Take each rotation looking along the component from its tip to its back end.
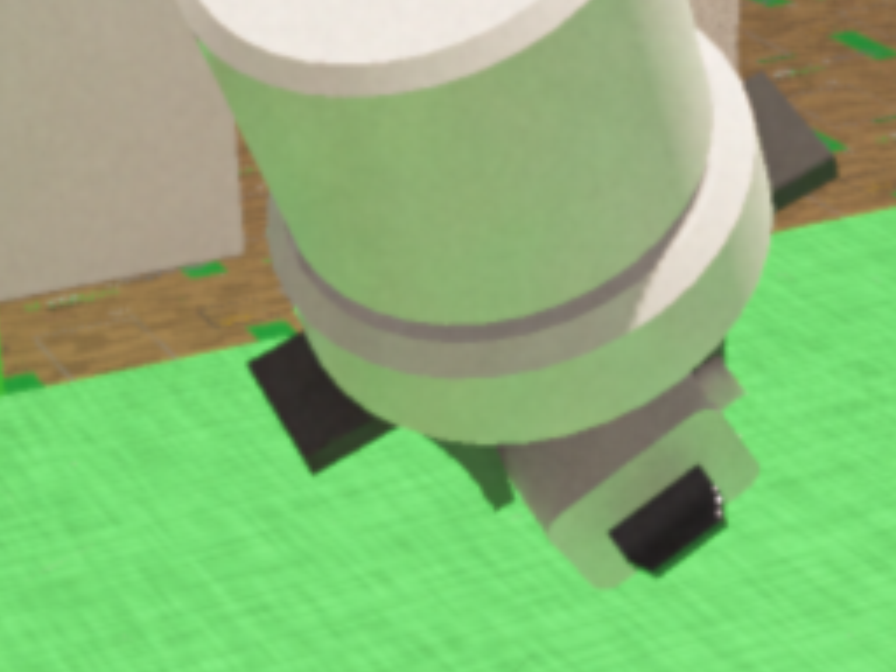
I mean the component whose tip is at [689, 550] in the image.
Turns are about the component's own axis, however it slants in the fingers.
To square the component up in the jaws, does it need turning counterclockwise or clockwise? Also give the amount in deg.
clockwise, 12 degrees
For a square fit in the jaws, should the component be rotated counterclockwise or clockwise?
clockwise
